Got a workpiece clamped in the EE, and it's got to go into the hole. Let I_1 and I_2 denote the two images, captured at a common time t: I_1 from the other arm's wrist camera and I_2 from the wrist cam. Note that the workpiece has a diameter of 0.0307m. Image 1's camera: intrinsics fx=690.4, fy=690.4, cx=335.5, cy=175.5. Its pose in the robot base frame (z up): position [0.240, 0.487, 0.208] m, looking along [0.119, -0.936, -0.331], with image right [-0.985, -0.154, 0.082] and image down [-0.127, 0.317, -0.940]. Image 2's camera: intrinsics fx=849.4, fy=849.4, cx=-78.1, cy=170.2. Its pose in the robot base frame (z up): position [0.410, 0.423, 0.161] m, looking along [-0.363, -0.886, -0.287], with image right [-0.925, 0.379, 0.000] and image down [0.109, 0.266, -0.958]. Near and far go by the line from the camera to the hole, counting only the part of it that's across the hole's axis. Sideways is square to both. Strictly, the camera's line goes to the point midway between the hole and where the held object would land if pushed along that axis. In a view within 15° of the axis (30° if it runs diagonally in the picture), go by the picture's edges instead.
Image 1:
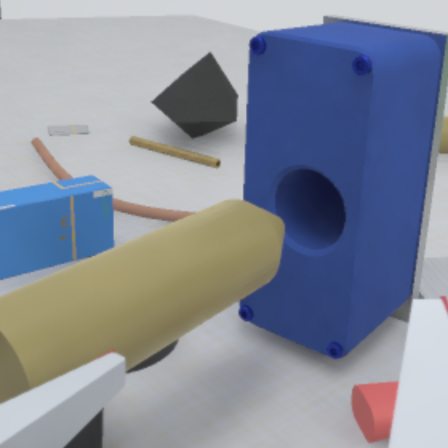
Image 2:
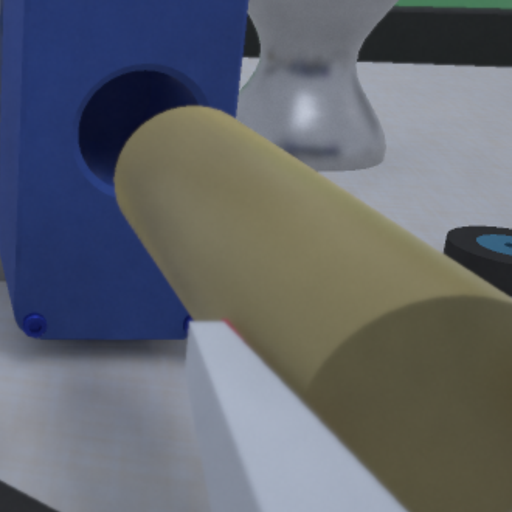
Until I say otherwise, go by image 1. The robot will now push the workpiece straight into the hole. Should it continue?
Yes. It's lined up and straight, so slide it straight in.
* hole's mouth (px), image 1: [306, 211]
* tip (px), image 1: [275, 226]
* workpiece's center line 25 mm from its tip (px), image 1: [229, 250]
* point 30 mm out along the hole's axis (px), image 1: [257, 236]
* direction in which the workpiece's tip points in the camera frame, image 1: [0.52, -0.25, 0.82]
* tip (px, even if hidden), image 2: [163, 154]
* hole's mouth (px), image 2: [142, 133]
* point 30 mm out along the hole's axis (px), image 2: [176, 167]
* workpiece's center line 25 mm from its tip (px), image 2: [197, 187]
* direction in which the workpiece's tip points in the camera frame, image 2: [0.00, -0.29, 0.96]
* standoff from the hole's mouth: 20 mm
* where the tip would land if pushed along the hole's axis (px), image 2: [142, 133]
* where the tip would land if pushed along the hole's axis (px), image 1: [306, 210]
